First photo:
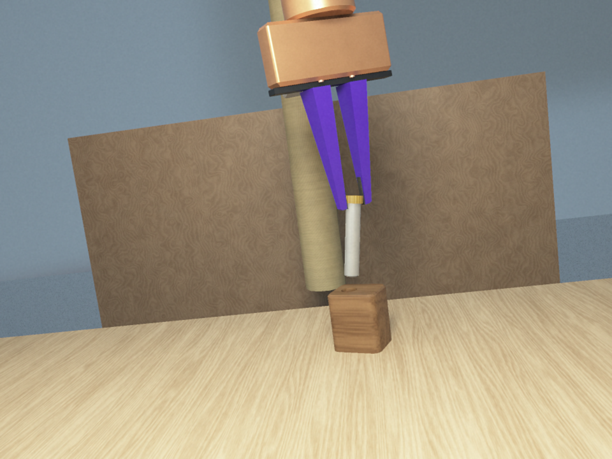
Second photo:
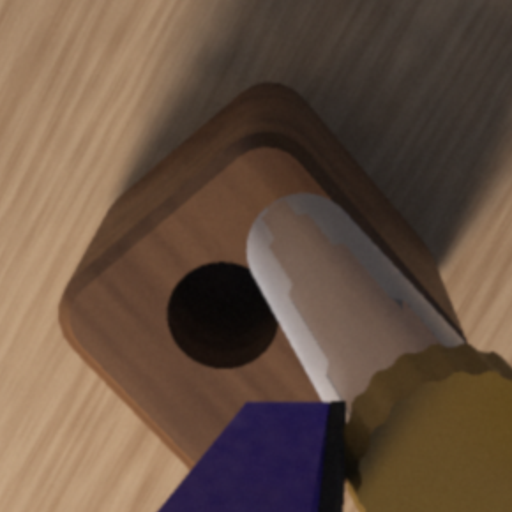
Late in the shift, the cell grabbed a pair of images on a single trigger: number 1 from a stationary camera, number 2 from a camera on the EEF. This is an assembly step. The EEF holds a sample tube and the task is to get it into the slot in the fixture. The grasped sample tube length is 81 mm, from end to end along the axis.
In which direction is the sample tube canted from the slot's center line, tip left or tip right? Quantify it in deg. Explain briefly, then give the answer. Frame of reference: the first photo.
Tip at (351, 275)
50 mm back along its center line: (353, 226)
If it were straight, that would be at (345, 227)
The difference has a component of 7.2 px right
At about 1.0 px/mm, that's 7.2 / 1.0 = 7.2 mm
Its rear end leans asin(7.2 / 50) = 8° that way, so its tip points left
Answer: left, 8°
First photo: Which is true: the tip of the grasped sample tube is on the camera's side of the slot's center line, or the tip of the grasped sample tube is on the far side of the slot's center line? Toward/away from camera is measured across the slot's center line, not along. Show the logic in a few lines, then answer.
The first photo: tip at (351, 275), slot at (349, 289)
The second photo: tip at (301, 246), slot at (223, 316)
Let g be the gap along the axis, d the offset away from the first photo's camera, and s the offset to the right in the first photo
s ≈ 4.3 mm
In the first photo it looks 13.7 mm out along the axis: 0.97 g + 0.25 d = 13.7
In the second photo it looks -10.6 mm out along the axis: 0.28 g - 0.92 d + 0.29 s = -10.6
Solving: g = 10.0 mm, d = 15.9 mm
Answer: far side
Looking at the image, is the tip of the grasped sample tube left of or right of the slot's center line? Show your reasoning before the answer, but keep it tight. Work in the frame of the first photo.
Tip at (351, 275), slot at (349, 289)
Gap along the axis ≈ 10.1 mm
Pushed straight in, it lands at (352, 285)
Its miss has a component of 4.3 px right
Scale that way ≈ 1.0 px/mm
Offset = 4.3 / 1.0 = 4.3 mm
Answer: right
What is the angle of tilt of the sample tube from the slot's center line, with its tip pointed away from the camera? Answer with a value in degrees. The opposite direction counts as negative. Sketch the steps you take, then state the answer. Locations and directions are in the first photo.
If it were straight, the sample tube would be seen about 77° from end-on
It's seen about 81° from end-on
Its rear end leans 81 - 77 = 4° away from the camera, so its tip points towards the camera
Answer: -4
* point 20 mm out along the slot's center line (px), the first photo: (346, 270)
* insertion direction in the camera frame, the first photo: [0.13, 0.98, 0.13]
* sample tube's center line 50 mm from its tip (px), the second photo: (384, 361)
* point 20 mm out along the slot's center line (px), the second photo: (217, 358)
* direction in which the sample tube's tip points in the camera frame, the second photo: [-0.25, -0.33, 0.91]
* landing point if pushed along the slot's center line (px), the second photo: (300, 230)
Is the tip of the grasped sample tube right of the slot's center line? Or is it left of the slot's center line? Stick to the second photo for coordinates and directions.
right
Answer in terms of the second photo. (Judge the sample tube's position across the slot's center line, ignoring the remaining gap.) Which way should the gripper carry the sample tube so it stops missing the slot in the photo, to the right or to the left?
It should carry it to the left.
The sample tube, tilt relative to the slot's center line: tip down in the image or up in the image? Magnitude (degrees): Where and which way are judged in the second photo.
up, 1°
